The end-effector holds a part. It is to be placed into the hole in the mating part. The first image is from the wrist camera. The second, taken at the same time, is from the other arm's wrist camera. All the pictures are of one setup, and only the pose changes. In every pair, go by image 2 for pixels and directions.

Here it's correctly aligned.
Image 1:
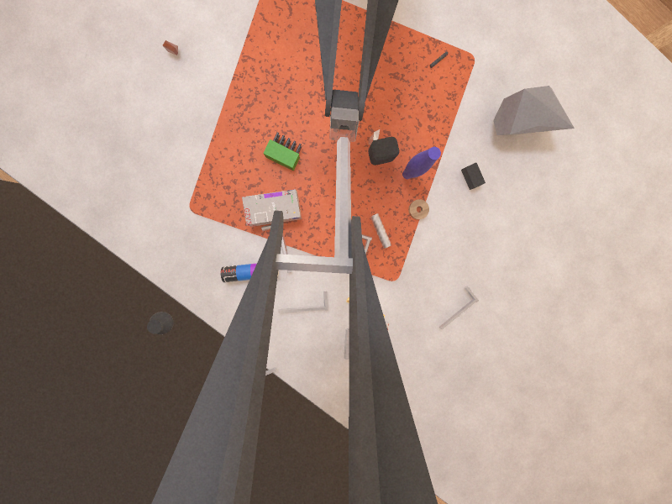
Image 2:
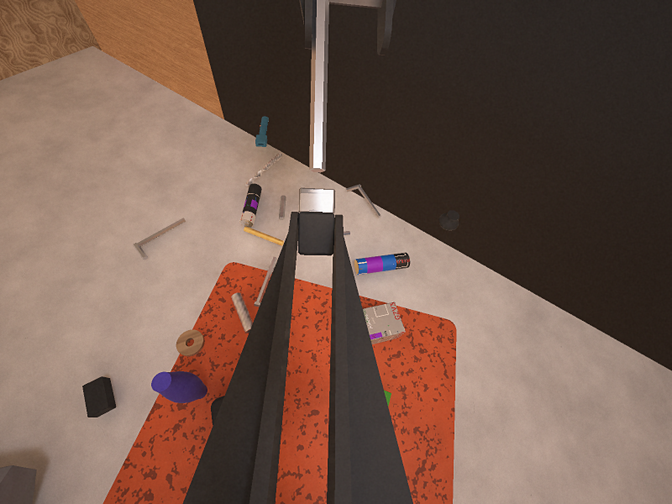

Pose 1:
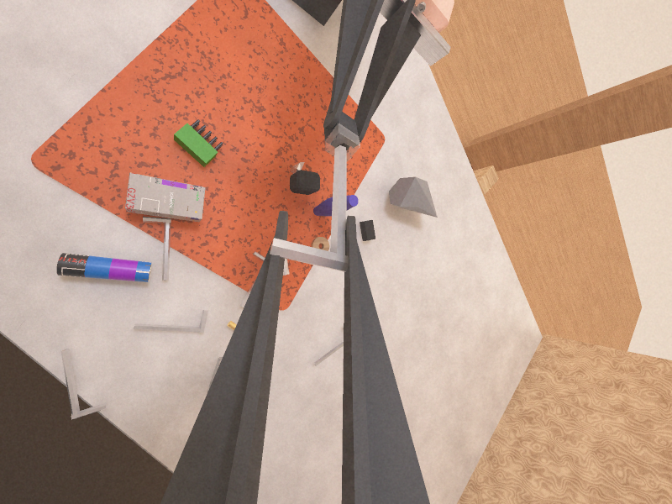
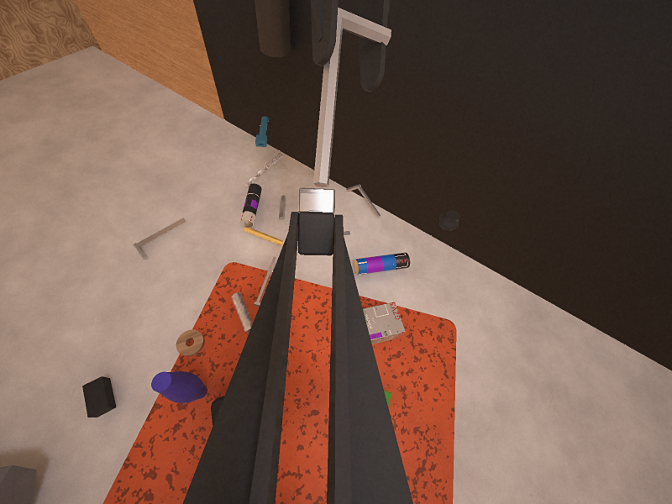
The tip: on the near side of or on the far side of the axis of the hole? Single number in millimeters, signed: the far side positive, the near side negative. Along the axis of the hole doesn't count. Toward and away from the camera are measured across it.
0.2

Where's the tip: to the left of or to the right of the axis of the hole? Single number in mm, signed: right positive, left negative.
1.4

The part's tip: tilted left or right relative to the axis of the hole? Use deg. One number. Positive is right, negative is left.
-4

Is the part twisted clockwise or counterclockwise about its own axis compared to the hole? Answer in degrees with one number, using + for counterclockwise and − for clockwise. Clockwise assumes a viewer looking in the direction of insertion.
15

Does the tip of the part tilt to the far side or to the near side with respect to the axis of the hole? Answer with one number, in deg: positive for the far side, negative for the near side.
-3

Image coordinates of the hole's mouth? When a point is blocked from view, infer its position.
[317, 191]

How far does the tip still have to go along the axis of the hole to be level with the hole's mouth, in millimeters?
2.2 mm

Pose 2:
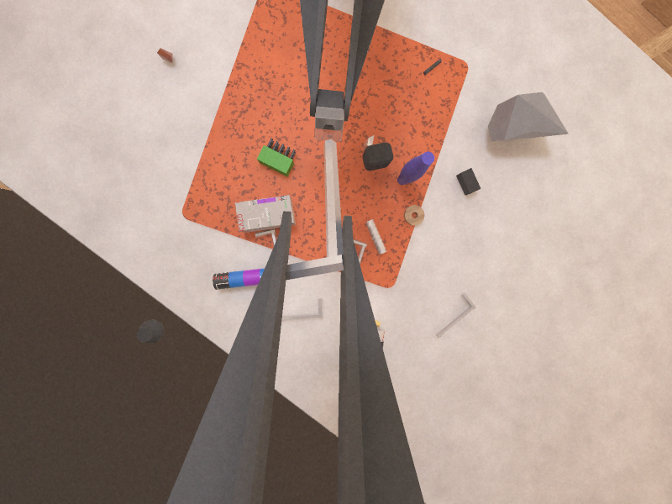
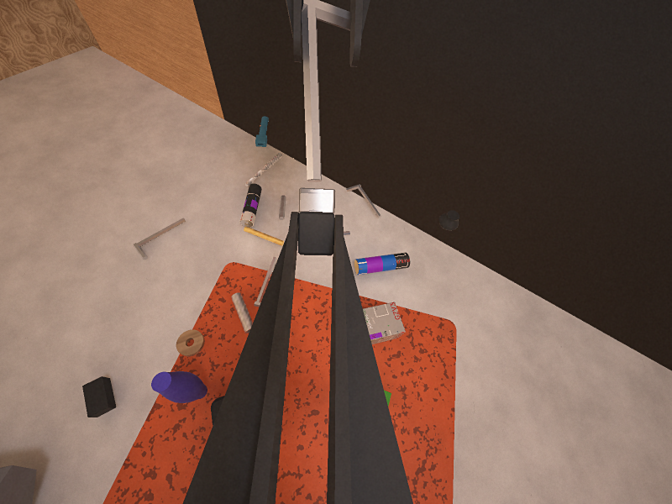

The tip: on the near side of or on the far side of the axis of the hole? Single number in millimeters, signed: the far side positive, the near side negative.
3.9

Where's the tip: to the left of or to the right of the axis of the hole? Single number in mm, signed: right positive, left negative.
-1.0

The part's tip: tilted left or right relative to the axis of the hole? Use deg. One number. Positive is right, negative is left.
3

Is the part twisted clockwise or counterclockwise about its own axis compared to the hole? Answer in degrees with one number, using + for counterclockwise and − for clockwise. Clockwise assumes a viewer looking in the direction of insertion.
21

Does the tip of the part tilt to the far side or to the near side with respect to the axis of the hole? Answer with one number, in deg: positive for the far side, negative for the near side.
1

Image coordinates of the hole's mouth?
[317, 191]

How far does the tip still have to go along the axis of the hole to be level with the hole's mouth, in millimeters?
4.5 mm
